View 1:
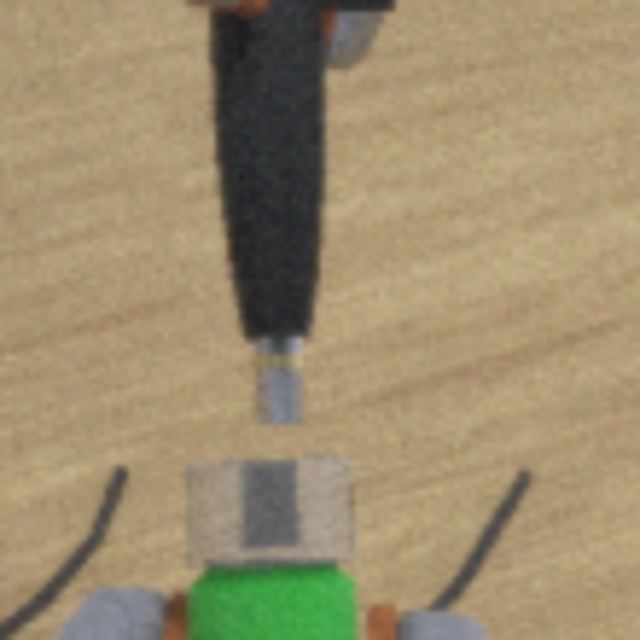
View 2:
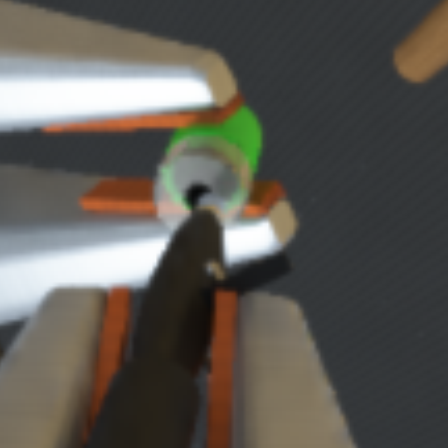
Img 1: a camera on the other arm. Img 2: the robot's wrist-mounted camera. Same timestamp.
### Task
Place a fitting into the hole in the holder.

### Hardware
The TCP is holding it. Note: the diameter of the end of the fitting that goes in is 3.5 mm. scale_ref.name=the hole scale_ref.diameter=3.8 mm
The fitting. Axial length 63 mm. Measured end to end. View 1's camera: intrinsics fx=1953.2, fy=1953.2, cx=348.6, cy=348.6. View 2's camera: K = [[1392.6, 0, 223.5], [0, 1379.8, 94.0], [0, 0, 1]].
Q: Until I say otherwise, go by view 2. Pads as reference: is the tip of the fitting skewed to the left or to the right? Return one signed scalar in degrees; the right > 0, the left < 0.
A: 5
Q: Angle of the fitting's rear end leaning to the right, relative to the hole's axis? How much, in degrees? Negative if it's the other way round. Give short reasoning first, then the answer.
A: Tip at (211, 207)
50 mm back along its center line: (143, 430)
If it were straight, that would be at (143, 430)
The difference has a component of 0.0 px to the left
At about 11.96 px/mm, that's 0.0 / 11.96 = 0.0 mm
Its rear end leans asin(0.0 / 50) = 0° that way
Answer: 0
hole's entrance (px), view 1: (268, 460)
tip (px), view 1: (279, 425)
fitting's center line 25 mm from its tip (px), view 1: (268, 67)
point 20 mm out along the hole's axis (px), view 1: (258, 169)
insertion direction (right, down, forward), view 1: [0.04, 1.00, -0.07]
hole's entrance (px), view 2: (199, 197)
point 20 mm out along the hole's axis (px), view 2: (176, 267)
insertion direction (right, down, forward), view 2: [0.11, -0.30, 0.95]
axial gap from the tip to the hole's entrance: 2.4 mm
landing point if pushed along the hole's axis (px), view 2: (214, 199)
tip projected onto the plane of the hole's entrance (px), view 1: (281, 459)
